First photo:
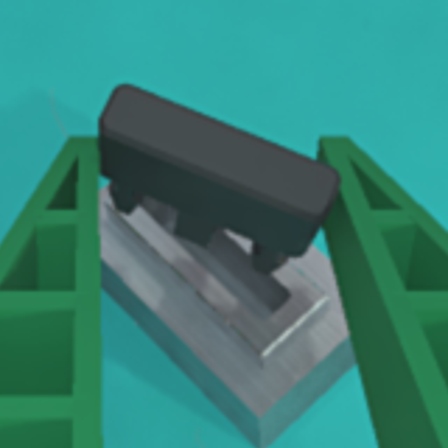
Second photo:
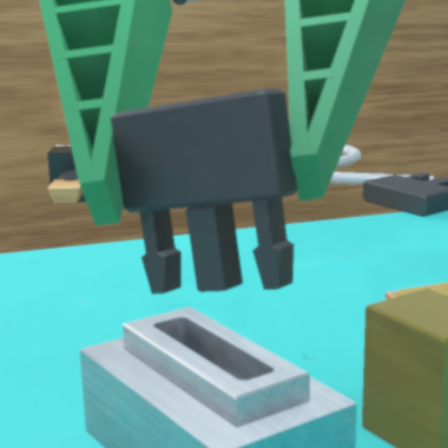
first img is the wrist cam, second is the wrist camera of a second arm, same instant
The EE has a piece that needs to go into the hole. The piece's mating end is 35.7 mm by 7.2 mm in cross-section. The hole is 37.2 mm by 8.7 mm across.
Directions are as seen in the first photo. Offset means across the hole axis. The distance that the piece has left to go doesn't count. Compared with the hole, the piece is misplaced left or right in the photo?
Left

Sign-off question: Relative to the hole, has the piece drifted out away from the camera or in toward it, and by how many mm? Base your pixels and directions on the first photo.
In toward the camera, 2 mm

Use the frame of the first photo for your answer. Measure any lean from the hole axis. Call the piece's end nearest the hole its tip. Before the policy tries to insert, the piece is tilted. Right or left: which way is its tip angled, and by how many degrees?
Left, 7 degrees

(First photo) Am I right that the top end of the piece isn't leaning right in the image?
No

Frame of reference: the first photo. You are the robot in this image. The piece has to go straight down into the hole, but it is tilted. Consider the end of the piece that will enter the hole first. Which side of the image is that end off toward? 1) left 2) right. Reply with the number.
1

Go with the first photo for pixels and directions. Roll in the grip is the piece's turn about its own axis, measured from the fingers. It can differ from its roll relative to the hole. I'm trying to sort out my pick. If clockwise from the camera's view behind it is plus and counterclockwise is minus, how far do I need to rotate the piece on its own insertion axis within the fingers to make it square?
-24°

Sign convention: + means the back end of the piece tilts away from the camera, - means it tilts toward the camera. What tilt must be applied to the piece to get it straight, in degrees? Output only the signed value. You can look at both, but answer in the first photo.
+11

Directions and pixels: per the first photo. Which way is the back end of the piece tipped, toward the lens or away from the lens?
Toward the lens

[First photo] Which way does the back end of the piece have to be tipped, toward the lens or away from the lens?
Away from the lens

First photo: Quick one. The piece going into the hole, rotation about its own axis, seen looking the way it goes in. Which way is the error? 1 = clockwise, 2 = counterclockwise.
2

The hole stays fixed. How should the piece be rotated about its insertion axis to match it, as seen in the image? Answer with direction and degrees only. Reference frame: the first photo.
clockwise 25 degrees
